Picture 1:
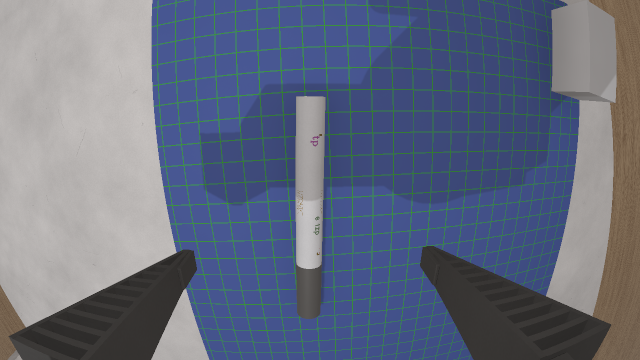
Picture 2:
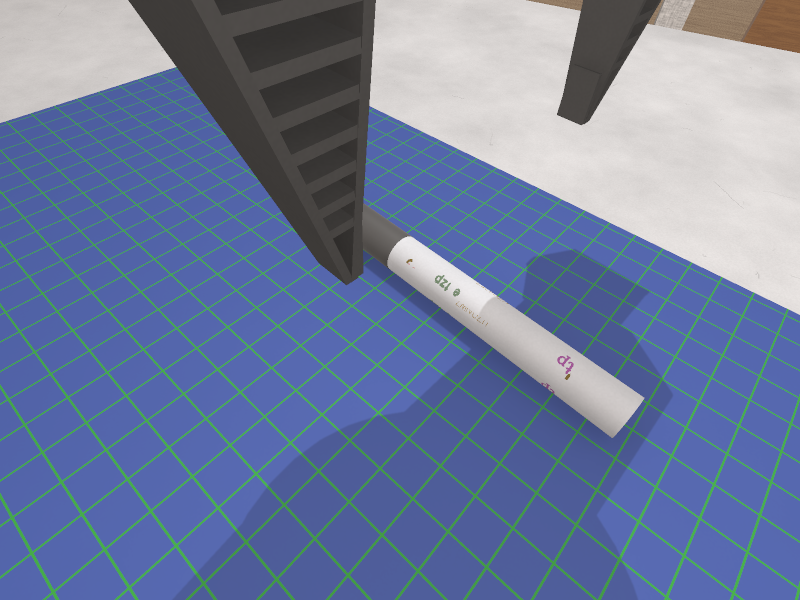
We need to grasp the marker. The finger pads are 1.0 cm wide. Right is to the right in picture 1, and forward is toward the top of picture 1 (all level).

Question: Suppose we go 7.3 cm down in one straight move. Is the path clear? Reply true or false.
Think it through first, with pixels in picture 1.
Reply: Path of the gripper's tip: (308, 261) to (307, 207)
Height above the table: 5.8 cm to -1.4 cm
After 6.0 cm, a finger hits the table at (223, 207).
Answer: false
